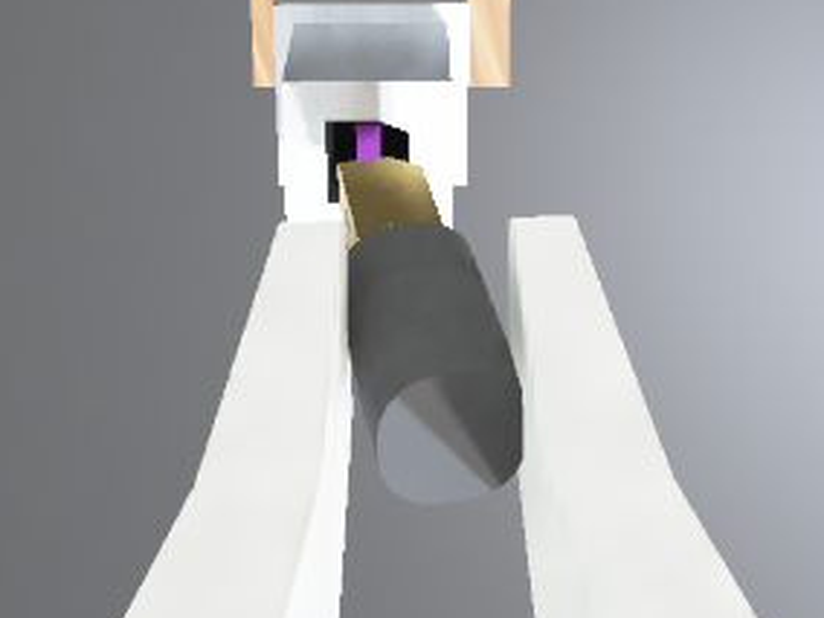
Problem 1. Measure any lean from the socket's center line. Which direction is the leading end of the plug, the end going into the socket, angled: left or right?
left
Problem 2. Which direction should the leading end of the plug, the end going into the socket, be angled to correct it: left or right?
right
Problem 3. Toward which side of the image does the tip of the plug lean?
Left
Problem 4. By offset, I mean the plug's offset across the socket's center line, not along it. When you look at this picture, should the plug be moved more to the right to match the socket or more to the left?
left
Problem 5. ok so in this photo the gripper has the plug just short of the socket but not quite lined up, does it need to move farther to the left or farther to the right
farther to the left
